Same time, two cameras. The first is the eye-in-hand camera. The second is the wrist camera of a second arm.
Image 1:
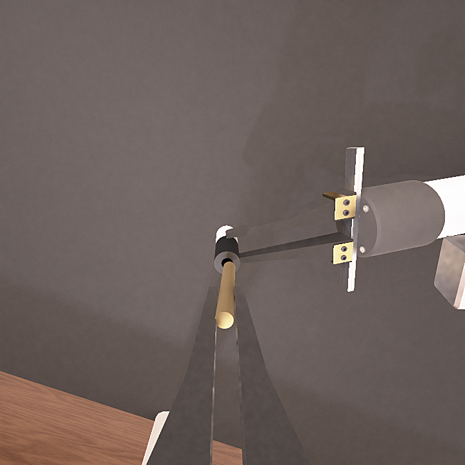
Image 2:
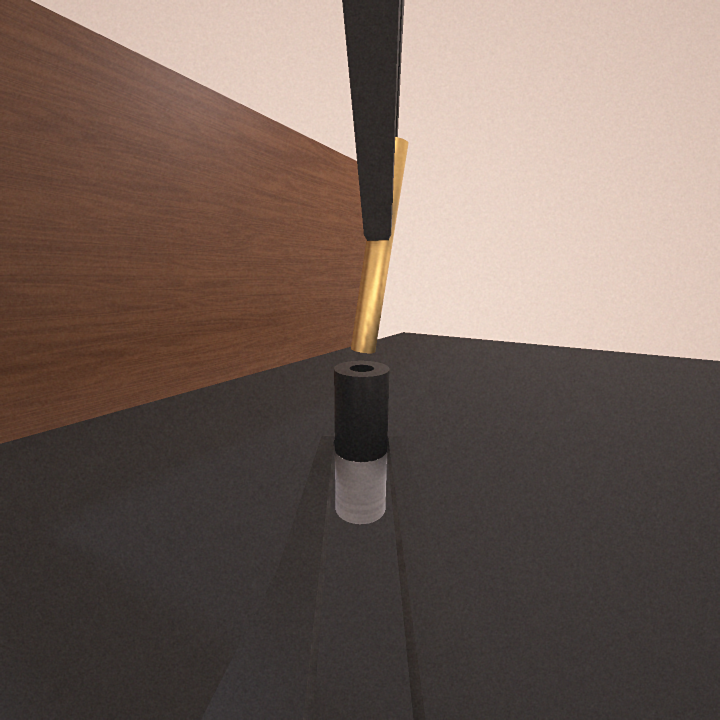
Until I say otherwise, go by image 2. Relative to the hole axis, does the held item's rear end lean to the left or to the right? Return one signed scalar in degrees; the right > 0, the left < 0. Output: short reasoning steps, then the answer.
Tip at (363, 350)
30 mm back along its center line: (378, 250)
If it were straight, that would be at (364, 249)
The difference has a component of 14.1 px to the right
At about 3.43 px/mm, that's 14.1 / 3.43 = 4.1 mm
Its rear end leans asin(4.1 / 30) = 8° that way, so its tip points to the left
Answer: 8

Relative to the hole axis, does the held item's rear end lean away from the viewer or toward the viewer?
Away

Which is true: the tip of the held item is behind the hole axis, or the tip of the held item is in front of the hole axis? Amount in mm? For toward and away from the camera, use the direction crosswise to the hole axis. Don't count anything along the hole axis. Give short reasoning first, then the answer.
Image 2: tip at (363, 350), hole at (361, 368)
Image 1: tip at (229, 267), hole at (227, 263)
Let g be the gap along the axis, d the offset away from image 2's camera, and s the offset to the right in image 2
s ≈ 0.3 mm
In image 2 it looks 5.6 mm out along the axis: 0.96 g + 0.29 d = 5.6
In image 1 it looks 1.4 mm across the axis (right is positive): -1.0 d - 0.1 s = 1.4
Solving: g = 6.3 mm, d = -1.4 mm
Answer: 1.4 mm in front
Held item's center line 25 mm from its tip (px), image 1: (227, 284)
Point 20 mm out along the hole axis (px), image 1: (227, 279)
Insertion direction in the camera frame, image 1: [-0.02, -0.35, 0.94]
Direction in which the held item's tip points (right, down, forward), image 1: [0.03, -0.22, 0.97]
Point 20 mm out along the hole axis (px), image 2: (362, 305)
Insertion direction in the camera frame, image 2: [-0.01, 0.96, 0.27]
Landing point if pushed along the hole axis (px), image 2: (362, 369)
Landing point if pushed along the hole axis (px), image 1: (229, 262)

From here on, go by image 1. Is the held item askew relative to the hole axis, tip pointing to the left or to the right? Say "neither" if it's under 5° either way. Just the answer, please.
neither
